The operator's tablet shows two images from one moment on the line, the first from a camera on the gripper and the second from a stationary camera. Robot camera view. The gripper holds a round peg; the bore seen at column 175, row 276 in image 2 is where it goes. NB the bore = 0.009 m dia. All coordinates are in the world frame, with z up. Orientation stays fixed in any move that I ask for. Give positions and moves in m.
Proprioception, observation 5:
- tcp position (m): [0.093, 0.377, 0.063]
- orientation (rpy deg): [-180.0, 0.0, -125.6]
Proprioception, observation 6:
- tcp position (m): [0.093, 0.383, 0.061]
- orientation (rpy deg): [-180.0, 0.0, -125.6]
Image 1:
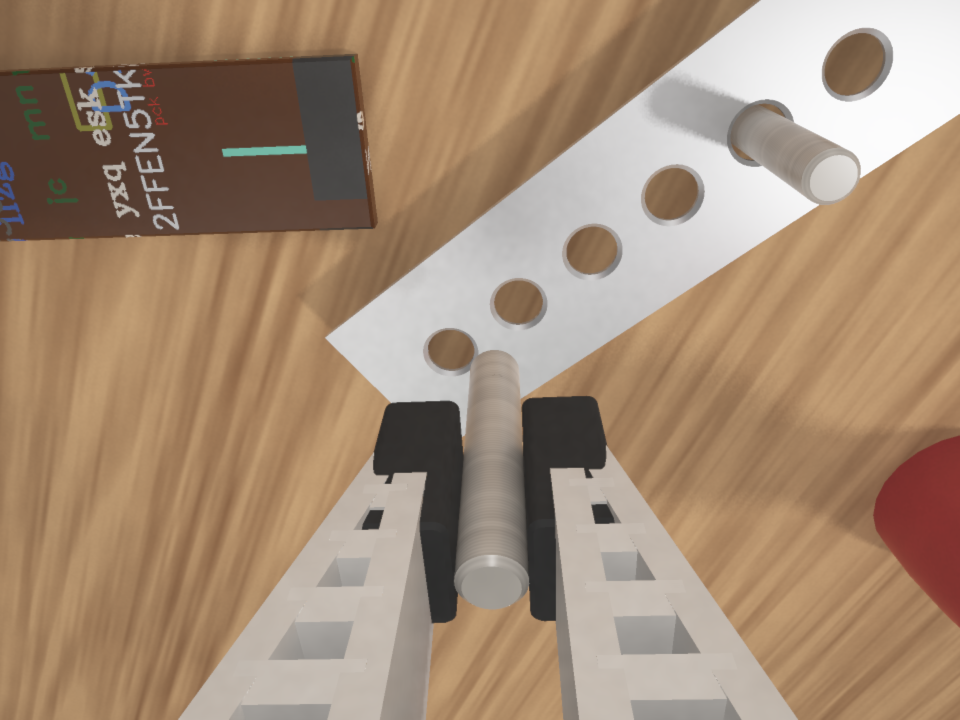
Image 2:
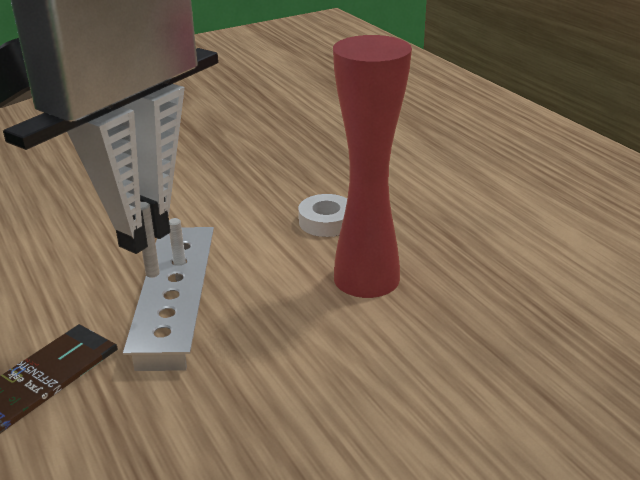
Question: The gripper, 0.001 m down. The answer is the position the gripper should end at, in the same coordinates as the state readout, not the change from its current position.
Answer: [0.093, 0.383, 0.060]
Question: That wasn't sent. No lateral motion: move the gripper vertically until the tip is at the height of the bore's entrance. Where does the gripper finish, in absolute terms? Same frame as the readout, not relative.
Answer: [0.093, 0.383, 0.035]
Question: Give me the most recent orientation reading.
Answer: [-180.0, 0.0, -125.6]
